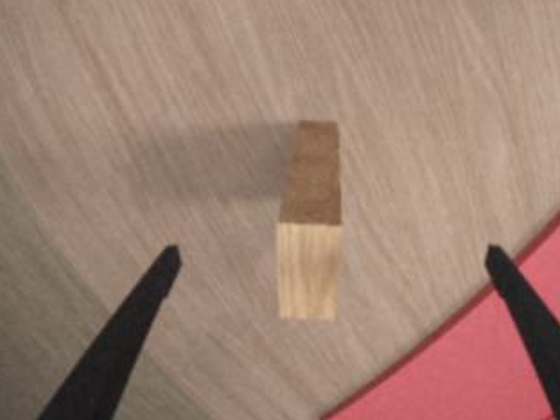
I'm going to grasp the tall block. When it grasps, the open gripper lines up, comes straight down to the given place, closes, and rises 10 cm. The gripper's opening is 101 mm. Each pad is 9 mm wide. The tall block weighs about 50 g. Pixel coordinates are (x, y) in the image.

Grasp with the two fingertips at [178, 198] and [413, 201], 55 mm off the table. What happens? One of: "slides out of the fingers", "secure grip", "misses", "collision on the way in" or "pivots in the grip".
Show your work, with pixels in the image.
Way in: clear.
The fingers overlap it by 42 mm from their tips.
Width at the pads: 23 mm
Once gripped, the pads press on it head-on.
Weight: about 50 g
Center of mass: [313, 204], 5 mm horizontally from the middle of where it's gripped
The pads can hold that.
Answer: secure grip
